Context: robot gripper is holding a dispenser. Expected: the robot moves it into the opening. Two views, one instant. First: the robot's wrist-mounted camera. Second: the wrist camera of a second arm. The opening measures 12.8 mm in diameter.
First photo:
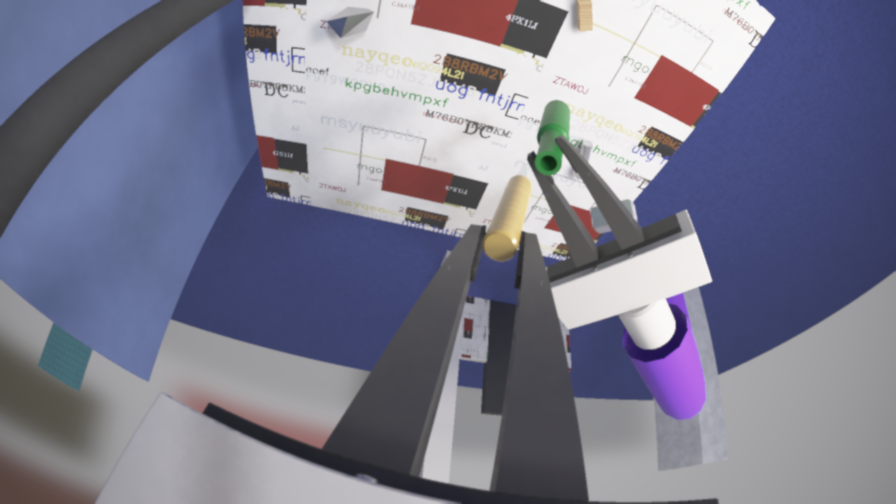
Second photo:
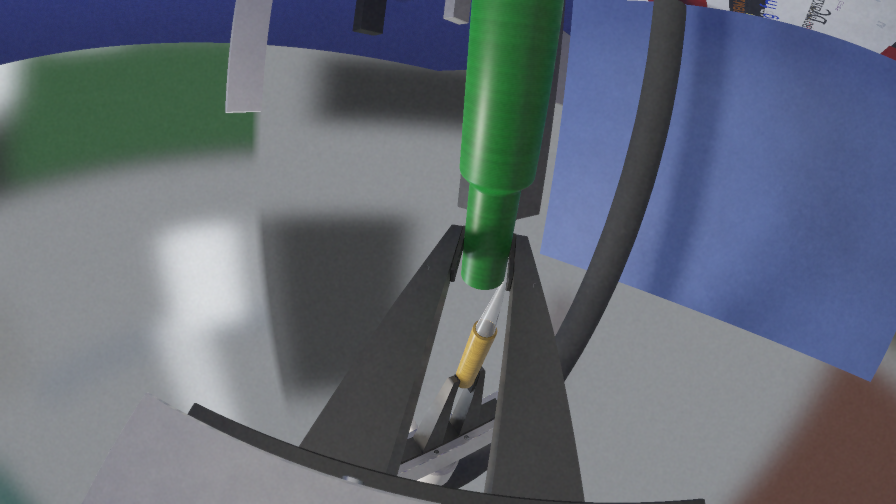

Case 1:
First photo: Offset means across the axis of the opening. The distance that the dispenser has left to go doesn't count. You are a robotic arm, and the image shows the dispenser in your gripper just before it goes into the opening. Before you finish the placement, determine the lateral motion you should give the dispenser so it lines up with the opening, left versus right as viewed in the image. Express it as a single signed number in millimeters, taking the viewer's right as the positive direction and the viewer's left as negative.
+14.8 mm

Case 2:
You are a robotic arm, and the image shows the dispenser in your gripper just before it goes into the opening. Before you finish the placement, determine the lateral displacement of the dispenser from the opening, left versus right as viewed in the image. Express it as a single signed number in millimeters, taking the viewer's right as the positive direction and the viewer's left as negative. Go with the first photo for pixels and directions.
-14.8 mm

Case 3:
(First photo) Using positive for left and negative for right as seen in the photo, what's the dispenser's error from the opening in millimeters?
+14.8 mm

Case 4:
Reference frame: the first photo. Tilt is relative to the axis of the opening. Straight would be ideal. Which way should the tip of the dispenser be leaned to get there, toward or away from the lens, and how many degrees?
Toward the lens, 9°

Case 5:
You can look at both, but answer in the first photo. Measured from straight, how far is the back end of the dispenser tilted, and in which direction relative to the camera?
9°, toward the camera

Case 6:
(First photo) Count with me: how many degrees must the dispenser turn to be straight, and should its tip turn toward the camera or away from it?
9 degrees, toward the camera.
